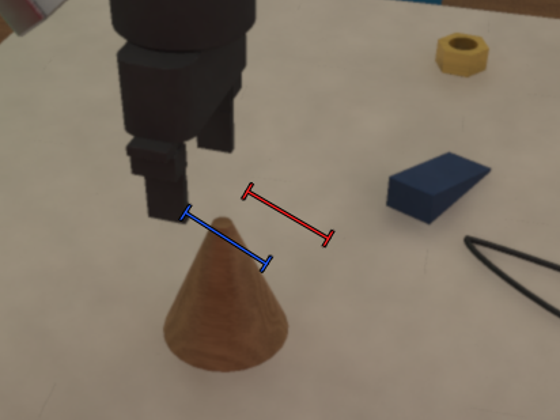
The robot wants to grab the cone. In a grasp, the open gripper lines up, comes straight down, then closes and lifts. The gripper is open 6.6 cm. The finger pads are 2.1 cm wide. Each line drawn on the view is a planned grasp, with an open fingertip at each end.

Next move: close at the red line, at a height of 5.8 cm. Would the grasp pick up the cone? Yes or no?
No
